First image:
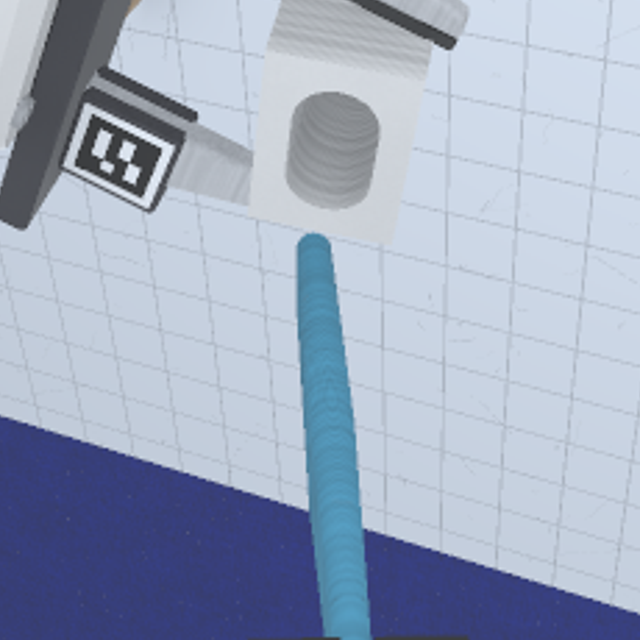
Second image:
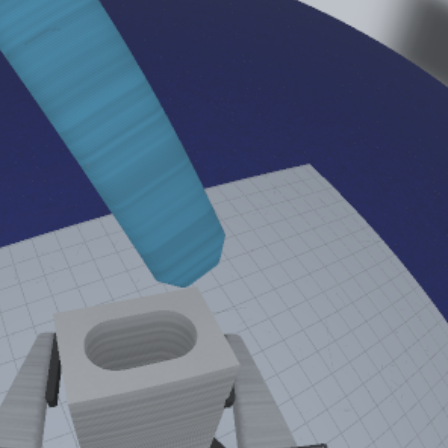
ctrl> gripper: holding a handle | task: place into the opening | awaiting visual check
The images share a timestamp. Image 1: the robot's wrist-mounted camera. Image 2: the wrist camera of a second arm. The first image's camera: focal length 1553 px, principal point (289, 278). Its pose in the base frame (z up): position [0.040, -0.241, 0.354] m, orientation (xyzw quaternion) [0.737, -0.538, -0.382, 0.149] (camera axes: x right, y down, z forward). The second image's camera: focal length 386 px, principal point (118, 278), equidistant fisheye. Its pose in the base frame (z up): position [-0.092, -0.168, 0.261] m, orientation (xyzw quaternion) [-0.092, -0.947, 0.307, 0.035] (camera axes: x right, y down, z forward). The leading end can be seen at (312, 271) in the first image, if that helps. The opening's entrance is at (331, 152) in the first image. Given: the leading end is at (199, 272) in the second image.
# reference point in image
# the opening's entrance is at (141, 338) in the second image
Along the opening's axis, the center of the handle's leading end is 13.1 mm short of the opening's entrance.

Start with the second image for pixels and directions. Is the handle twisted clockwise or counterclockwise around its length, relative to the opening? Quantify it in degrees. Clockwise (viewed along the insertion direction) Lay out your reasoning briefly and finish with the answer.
Across its leading end, its midline runs from (179, 286) to (218, 257)
Matched to the opening, that would run from (178, 284) to (219, 259)
So it's rolled about 8° counterclockwise
Answer: Counterclockwise, 8°

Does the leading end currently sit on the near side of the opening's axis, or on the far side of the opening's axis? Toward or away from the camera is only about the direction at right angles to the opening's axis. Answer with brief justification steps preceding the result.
The second image: leading end at (199, 272), opening at (141, 338)
The first image: leading end at (312, 271), opening at (331, 152)
Let g be the gap along the axis, d the offset away from the second image's camera, and s the offset to the right in the second image
s ≈ 9.4 mm
In the second image it looks 11.2 mm out along the axis: 0.64 g + 0.76 d - 0.08 s = 11.2
In the first image it looks 1.5 mm across the axis (right is positive): 0.95 d - 0.3 s = 1.5
Solving: g = 13.3 mm, d = 4.5 mm
Answer: Far side

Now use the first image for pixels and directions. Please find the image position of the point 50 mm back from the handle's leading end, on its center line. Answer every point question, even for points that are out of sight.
(328, 430)

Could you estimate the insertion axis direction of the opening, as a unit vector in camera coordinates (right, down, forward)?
[0.18, -0.70, 0.69]

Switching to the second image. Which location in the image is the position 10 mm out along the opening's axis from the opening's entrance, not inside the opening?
(141, 299)

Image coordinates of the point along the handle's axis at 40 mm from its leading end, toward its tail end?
(70, 54)

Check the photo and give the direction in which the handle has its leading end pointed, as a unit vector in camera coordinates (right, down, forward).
[0.49, 0.68, 0.54]

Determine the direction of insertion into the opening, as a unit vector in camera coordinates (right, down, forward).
[0.04, 0.76, 0.65]

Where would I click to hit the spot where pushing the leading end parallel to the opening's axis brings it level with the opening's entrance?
(192, 324)

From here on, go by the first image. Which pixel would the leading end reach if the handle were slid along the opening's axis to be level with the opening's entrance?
(328, 207)
